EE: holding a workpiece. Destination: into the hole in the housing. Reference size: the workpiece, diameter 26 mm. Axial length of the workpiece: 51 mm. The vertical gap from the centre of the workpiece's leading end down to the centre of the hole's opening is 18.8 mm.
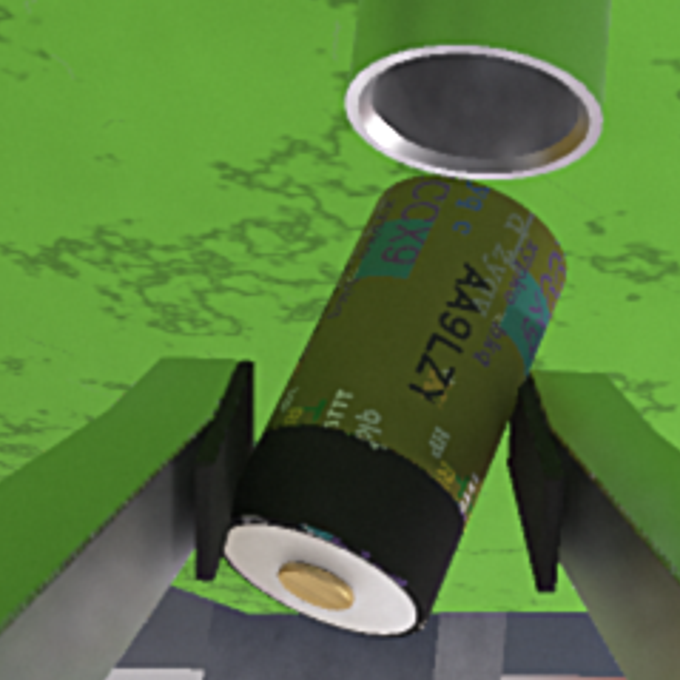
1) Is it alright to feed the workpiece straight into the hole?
No. Swing the workpiece's back end 15° right and 11° away from the camera, pivoting on its tip. Shift the workpiece 1 mm left and 1 mm away from the camera. Then push it straight in.
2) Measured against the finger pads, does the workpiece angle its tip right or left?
right
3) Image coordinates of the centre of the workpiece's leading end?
[470, 244]
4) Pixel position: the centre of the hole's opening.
[473, 117]
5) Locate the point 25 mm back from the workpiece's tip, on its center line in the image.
[399, 402]
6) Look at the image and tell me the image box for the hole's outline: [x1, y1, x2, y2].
[370, 59, 578, 168]
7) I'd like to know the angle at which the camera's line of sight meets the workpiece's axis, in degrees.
55
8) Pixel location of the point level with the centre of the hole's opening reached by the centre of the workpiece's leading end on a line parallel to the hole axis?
[483, 114]
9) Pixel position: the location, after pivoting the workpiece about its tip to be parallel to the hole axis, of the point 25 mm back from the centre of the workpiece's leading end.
[451, 430]
